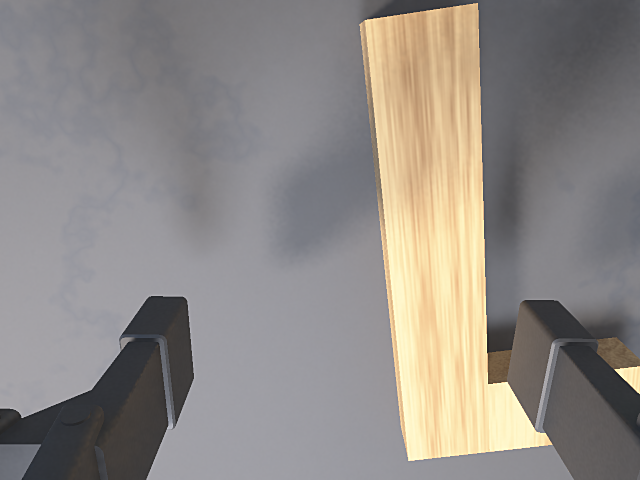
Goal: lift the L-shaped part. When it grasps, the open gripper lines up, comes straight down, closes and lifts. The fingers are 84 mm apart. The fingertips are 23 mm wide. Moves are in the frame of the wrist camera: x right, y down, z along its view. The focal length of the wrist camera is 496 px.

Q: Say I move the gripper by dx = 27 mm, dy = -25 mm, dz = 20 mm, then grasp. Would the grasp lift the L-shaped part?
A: Yes

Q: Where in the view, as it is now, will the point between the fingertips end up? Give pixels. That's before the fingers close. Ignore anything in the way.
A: (437, 245)

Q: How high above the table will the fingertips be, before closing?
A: 8 mm

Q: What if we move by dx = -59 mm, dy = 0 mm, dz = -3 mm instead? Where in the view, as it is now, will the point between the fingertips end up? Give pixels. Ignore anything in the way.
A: (122, 343)

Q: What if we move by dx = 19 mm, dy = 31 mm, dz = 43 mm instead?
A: (398, 406)

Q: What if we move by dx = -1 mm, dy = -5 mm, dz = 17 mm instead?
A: (344, 311)

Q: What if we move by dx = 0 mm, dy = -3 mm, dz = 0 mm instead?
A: (352, 330)
